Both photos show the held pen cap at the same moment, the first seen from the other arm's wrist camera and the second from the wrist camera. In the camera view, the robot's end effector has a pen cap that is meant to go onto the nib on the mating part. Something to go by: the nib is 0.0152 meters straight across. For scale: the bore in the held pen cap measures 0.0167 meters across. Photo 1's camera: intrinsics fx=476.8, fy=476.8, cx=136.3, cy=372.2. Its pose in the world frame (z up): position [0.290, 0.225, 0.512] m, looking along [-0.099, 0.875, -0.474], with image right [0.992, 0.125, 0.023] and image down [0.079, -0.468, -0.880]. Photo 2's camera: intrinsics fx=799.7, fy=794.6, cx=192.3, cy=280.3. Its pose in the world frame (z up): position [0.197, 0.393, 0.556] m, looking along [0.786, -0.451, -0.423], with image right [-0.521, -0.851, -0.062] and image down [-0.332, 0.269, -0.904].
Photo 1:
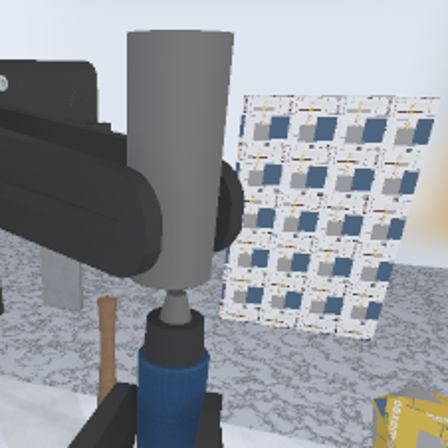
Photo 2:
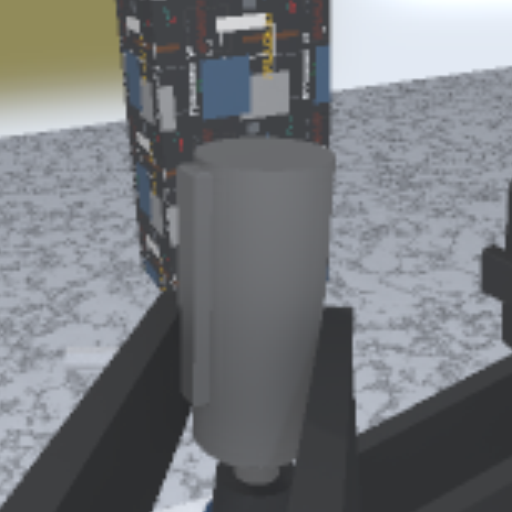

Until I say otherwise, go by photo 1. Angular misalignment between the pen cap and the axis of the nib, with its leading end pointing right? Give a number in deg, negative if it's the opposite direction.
0
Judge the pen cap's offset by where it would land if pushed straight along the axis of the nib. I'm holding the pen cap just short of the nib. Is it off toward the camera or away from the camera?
It's off away from the camera.
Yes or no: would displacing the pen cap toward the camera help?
Yes
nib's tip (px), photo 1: [176, 292]
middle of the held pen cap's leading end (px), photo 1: [168, 274]
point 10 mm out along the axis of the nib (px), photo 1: [179, 249]
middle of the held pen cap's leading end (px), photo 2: [252, 433]
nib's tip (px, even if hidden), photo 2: [257, 439]
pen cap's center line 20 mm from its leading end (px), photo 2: [257, 321]
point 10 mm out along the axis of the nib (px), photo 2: [259, 387]
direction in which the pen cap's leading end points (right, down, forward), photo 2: [-0.01, 0.92, 0.39]
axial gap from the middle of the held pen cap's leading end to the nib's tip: 3 mm
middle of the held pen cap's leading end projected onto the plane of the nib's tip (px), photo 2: [252, 450]
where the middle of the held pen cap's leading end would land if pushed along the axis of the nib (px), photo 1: [168, 287]
